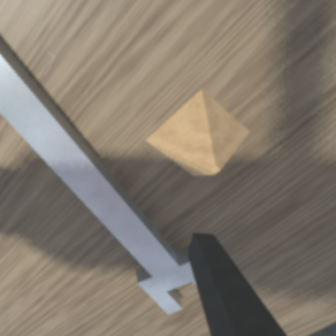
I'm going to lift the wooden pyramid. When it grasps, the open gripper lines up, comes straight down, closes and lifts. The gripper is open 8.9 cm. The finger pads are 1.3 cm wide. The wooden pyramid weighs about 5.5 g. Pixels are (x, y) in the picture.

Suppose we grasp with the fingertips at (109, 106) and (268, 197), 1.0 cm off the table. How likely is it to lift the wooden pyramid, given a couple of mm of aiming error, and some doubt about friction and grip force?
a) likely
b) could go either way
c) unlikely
b
